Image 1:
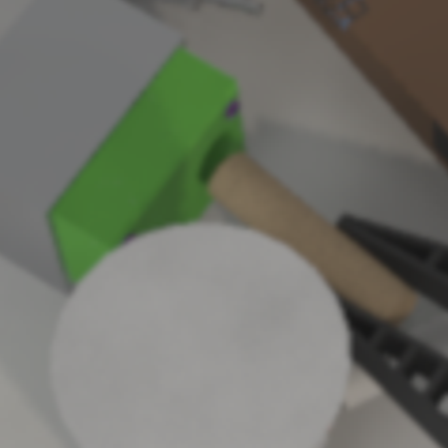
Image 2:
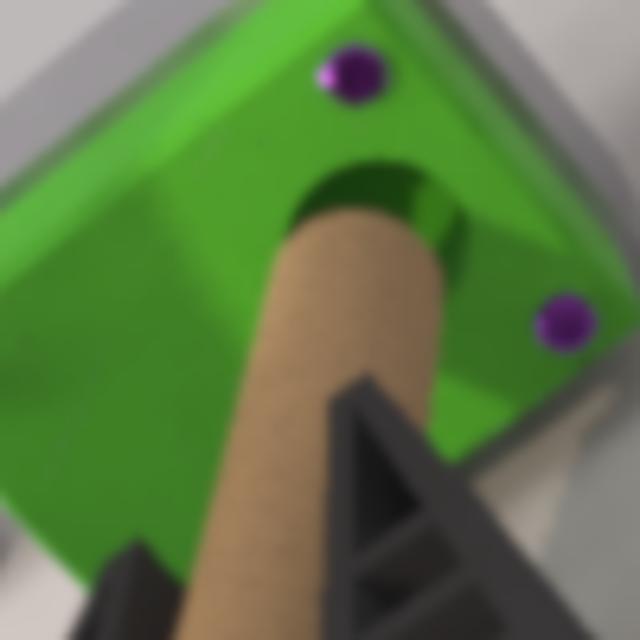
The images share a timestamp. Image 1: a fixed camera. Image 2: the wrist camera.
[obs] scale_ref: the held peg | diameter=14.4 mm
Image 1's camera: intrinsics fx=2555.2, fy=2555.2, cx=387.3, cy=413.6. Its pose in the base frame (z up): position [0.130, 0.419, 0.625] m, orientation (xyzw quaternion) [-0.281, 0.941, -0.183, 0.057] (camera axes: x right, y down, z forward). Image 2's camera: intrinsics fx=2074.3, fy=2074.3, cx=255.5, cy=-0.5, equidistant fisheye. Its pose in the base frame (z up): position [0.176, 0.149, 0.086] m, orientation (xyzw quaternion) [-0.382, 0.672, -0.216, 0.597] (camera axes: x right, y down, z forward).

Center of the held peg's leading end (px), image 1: [227, 173]
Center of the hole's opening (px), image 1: [215, 156]
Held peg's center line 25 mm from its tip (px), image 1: [297, 231]
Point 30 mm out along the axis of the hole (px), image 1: [310, 212]
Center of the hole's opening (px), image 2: [378, 246]
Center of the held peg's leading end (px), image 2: [357, 288]
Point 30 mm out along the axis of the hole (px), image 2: [399, 398]
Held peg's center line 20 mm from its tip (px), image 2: [334, 414]
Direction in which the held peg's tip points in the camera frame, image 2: [0.13, -0.35, 0.93]
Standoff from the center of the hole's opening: 6 mm
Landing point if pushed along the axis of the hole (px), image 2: [354, 263]
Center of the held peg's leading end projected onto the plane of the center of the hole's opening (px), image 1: [209, 163]

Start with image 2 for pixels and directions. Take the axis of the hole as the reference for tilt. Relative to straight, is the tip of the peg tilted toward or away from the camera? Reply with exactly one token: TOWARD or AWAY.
TOWARD

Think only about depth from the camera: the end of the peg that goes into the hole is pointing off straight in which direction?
Toward the camera

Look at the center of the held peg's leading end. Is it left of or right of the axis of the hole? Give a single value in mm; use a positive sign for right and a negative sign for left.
-2

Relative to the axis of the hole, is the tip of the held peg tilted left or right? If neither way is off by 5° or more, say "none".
Right

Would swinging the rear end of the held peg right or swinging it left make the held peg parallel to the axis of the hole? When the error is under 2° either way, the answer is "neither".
Right

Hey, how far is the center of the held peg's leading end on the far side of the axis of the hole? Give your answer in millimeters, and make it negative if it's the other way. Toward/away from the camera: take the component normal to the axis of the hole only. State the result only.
1

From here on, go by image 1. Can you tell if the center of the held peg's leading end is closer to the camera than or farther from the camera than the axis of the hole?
Closer

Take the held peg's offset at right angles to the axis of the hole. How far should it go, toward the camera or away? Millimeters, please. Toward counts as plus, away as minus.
-1 mm
